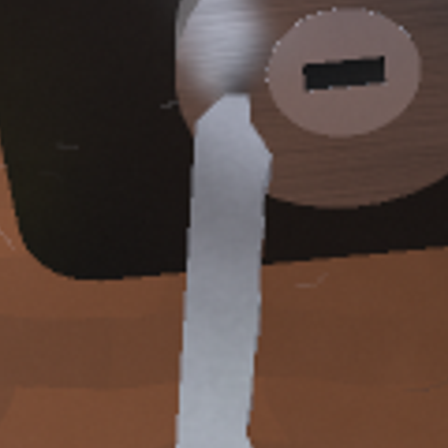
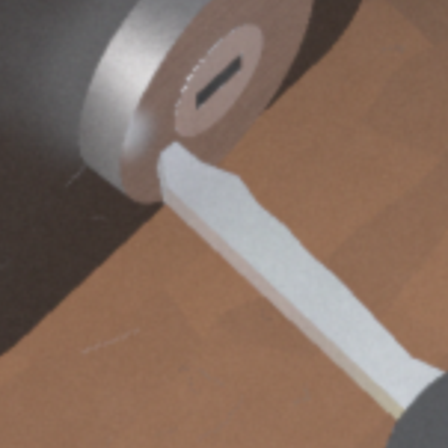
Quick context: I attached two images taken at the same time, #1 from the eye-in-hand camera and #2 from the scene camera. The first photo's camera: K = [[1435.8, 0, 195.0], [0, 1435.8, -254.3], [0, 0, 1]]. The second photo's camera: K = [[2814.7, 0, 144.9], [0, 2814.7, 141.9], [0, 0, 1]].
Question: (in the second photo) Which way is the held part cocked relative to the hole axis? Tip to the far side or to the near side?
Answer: Near side
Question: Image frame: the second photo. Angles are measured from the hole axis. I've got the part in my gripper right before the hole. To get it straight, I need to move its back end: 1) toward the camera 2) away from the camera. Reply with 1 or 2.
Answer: 1
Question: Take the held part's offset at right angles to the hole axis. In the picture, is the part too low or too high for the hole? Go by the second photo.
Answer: It's too low in the picture.
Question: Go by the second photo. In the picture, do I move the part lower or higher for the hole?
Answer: Move it higher in the picture.
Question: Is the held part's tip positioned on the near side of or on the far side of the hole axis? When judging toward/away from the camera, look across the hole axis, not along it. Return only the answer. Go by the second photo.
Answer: Near side
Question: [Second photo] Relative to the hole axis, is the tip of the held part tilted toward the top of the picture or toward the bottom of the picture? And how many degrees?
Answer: Up, 6 deg
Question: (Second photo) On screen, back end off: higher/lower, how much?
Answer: Lower, 6°
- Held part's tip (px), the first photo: (236, 105)
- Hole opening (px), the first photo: (344, 73)
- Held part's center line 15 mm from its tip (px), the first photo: (232, 259)
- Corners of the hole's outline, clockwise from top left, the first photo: (302, 64), (383, 55), (385, 82), (304, 91)
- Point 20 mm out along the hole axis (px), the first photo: (375, 254)
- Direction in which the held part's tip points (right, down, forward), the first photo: [0.04, -0.50, 0.86]
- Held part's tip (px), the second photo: (166, 154)
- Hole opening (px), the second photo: (218, 80)
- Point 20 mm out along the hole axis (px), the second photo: (388, 201)
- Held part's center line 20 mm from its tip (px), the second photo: (324, 301)
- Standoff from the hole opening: 1.4 mm
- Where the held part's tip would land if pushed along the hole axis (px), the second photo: (155, 145)
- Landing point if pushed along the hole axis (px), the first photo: (236, 94)
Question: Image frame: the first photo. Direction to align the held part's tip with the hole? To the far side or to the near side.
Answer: Near side
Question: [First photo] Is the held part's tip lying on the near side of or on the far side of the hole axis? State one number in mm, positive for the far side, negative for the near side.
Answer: 1.0
